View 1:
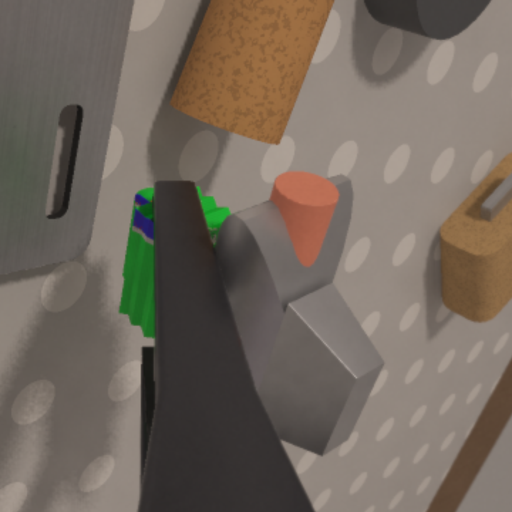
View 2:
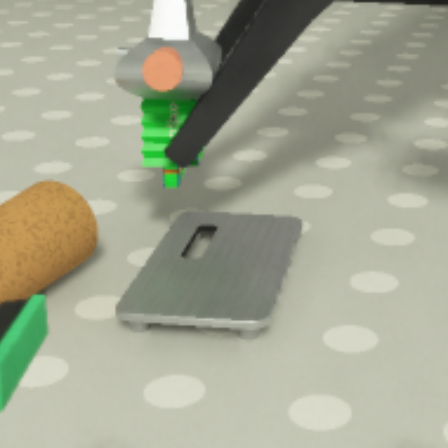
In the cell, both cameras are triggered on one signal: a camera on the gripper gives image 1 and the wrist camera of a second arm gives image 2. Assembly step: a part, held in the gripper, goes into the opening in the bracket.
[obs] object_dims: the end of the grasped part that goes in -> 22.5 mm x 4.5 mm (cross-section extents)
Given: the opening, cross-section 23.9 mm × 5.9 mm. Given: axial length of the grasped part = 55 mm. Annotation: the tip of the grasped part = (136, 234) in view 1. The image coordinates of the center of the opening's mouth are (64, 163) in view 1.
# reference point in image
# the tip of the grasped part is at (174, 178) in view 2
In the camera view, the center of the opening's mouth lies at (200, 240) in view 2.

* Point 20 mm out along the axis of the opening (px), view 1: (129, 203)
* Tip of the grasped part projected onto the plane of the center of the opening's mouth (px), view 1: (91, 205)
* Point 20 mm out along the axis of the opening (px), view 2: (197, 173)
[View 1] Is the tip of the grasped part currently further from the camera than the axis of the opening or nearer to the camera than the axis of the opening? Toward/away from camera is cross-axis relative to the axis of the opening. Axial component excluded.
Further
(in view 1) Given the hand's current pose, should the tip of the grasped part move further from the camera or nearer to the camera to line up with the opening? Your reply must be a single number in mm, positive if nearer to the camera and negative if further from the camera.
13.2
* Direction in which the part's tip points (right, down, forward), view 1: [-0.59, -0.57, 0.57]
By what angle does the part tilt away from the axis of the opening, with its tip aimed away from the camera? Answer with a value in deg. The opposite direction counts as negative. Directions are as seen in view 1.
-3
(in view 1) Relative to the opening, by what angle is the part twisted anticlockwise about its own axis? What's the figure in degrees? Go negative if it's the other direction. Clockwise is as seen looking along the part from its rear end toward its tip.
10
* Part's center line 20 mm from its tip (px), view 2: (174, 109)
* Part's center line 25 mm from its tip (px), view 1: (222, 304)
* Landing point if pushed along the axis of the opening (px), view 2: (176, 225)
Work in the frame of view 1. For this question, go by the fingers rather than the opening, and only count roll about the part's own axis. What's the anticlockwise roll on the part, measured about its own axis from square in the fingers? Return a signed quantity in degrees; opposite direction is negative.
-7
